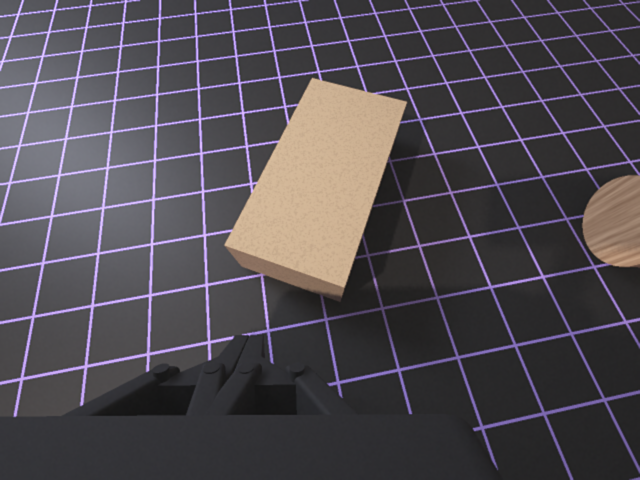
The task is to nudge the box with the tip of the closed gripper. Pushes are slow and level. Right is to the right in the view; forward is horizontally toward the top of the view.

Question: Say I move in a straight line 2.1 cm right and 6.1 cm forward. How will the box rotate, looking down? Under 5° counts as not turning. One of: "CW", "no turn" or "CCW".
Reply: no turn

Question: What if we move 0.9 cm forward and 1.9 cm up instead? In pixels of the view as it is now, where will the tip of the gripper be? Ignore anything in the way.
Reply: (239, 333)
